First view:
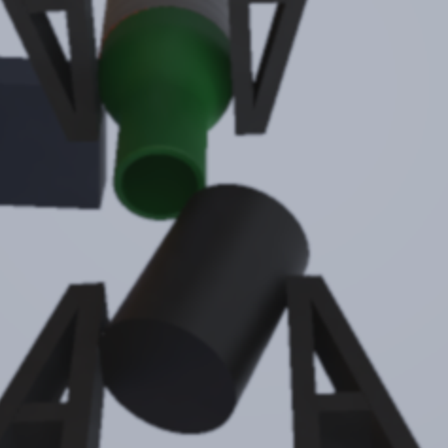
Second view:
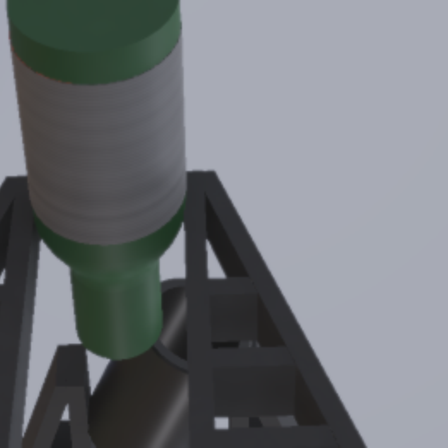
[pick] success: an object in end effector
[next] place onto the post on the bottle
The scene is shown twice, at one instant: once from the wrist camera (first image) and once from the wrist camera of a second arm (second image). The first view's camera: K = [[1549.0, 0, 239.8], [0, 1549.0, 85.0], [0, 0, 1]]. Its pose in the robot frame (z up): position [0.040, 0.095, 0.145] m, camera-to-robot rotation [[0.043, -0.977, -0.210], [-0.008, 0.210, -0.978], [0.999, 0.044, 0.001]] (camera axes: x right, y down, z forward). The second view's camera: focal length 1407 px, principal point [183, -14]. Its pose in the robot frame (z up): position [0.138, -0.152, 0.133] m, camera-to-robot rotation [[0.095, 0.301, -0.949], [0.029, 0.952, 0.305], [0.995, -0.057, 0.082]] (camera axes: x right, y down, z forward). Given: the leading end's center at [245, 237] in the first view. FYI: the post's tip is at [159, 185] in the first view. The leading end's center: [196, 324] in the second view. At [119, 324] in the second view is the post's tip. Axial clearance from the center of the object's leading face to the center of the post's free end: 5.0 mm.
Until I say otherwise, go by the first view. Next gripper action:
Tilt the object's rear end 20.7° right, pivoting on its leading end. Shift the object 9.3 mm left and 2.9 mm to the near side. Then slide it straight on.
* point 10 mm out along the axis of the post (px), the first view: [155, 244]
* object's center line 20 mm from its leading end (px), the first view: [172, 364]
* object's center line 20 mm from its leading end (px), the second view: [143, 416]
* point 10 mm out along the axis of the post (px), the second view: [123, 376]
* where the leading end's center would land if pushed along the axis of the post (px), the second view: [195, 298]
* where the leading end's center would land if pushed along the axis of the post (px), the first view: [245, 208]
